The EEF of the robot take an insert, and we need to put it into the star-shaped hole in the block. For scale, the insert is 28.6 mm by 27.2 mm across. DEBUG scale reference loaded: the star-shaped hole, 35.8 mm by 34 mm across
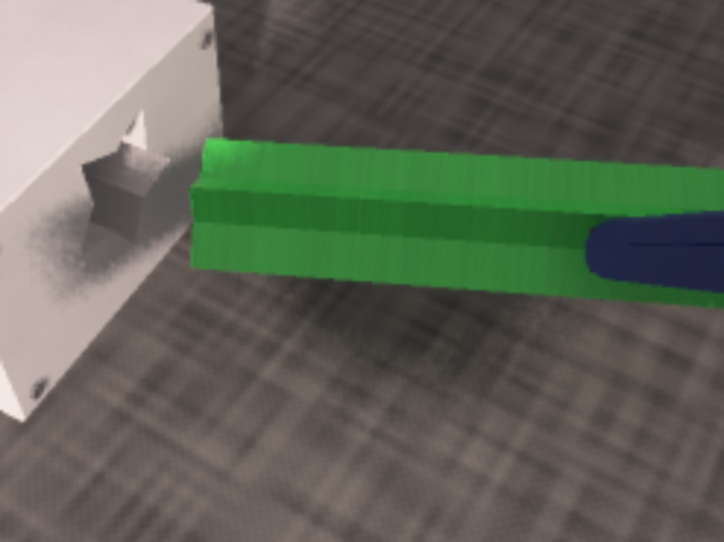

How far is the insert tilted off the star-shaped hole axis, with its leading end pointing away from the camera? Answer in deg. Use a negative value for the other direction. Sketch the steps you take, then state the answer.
If it were straight, the insert would be seen about 65° from end-on
It's seen about 77° from end-on
Its tail end leans 77 - 65 = 12° away from the camera, so its leading end points toward the camera
Answer: -12
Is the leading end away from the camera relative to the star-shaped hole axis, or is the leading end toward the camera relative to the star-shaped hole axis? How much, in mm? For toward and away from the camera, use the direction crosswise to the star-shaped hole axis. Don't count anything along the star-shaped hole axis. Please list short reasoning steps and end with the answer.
Leading end at (201, 208), star-shaped hole at (123, 187)
Gap along the axis ≈ 19.0 mm
Pushed straight in, it lands at (129, 180)
Its miss has a component of 3.1 px away from the camera
Scale that way ≈ 2.31 px/mm
Offset = 3.1 / 2.31 = 1.3 mm
Answer: Away, 1.3 mm
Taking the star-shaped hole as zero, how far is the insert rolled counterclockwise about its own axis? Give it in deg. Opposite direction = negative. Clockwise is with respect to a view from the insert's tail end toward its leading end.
-7
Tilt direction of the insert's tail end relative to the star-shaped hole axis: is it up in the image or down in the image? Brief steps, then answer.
Leading end at (201, 208)
50 mm back along its center line: (434, 224)
If it were straight, that would be at (413, 292)
The difference has a component of 72.8 px up in the image
At about 4.89 px/mm, that's 72.8 / 4.89 = 14.9 mm
Its tail end leans asin(14.9 / 50) = 17° that way, so its leading end points down in the image
Answer: Up
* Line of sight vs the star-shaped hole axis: 60 degrees
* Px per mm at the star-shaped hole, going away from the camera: 2.3
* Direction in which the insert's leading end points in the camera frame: [-0.99, -0.08, 0.12]
